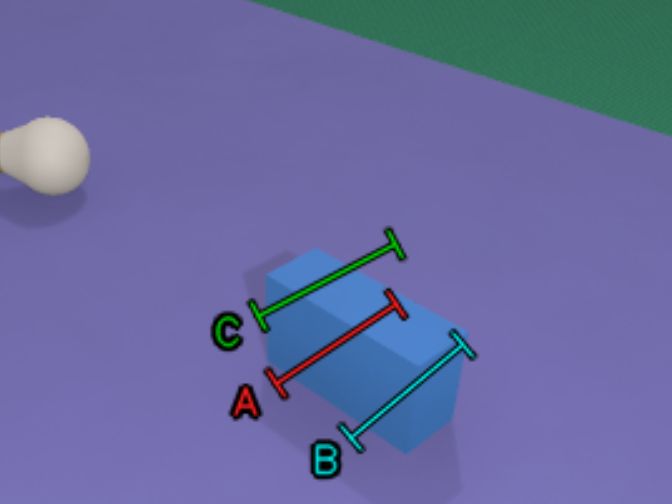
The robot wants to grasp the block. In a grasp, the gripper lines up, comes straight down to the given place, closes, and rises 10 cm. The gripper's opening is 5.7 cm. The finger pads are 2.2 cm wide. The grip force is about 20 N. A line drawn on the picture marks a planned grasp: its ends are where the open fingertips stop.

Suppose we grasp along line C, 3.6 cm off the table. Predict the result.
The fingers miss it, and close on air.
